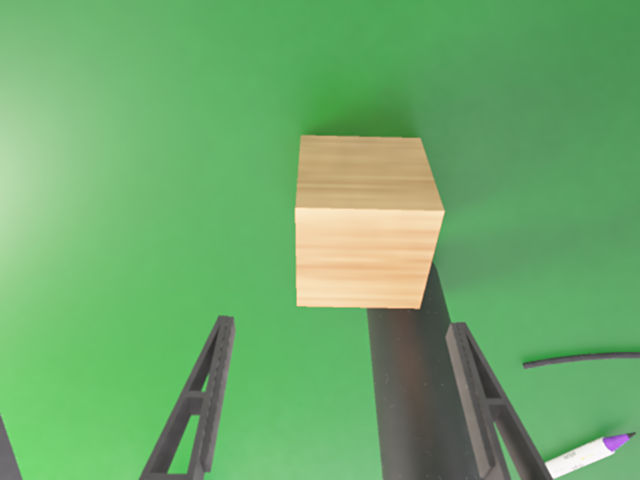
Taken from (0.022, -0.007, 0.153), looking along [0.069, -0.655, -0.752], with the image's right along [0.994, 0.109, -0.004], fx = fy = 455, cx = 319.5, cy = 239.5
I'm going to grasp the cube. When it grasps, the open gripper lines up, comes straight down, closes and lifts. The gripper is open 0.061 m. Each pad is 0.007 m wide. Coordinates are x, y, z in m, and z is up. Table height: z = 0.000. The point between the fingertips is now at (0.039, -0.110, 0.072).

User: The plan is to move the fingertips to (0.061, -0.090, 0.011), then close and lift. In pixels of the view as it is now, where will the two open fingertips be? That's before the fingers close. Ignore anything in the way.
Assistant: (318, 159) and (486, 165)

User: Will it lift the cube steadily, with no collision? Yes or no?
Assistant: No
